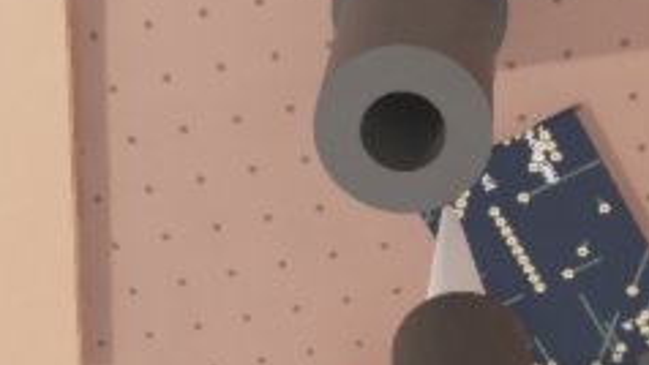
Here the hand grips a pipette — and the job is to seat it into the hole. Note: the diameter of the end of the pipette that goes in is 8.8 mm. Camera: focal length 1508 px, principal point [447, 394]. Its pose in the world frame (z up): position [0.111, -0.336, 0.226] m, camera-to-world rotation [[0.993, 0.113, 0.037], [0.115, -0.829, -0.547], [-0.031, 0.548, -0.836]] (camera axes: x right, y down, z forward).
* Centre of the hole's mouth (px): [403, 132]

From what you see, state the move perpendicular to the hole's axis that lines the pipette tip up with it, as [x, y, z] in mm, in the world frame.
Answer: [-7.1, 9.7, 0.0]
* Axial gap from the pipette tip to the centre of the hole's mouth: 1.5 mm
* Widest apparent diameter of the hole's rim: 87 px
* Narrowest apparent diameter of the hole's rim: 80 px
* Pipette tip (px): [449, 212]

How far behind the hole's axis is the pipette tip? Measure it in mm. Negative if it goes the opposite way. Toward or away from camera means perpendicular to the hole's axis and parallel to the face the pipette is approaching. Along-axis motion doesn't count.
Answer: +9.9

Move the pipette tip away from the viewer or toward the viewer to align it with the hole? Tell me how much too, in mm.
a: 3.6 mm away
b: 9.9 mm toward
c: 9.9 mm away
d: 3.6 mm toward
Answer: b
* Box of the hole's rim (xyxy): [359, 91, 446, 171]

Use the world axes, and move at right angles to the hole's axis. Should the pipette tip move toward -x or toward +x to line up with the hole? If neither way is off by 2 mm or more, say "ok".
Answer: -x
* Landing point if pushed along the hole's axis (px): [449, 207]

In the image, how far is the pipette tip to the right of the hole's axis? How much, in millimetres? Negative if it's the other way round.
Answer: +6.9

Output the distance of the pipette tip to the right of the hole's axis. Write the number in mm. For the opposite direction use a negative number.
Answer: +6.9
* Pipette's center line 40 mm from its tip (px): [459, 334]

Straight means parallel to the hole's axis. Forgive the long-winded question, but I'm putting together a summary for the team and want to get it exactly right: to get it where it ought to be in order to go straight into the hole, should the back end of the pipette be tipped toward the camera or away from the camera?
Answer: Away

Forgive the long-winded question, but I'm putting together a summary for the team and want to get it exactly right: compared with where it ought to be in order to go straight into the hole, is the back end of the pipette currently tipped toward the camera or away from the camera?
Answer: Toward

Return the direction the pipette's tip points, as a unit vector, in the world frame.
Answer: [-0.04, -0.13, -0.99]

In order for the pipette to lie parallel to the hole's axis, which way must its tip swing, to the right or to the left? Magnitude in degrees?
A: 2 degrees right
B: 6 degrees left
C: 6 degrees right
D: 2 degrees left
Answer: A

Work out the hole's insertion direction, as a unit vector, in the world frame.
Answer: [0.00, 0.00, -1.00]
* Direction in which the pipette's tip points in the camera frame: [-0.03, -0.44, 0.90]
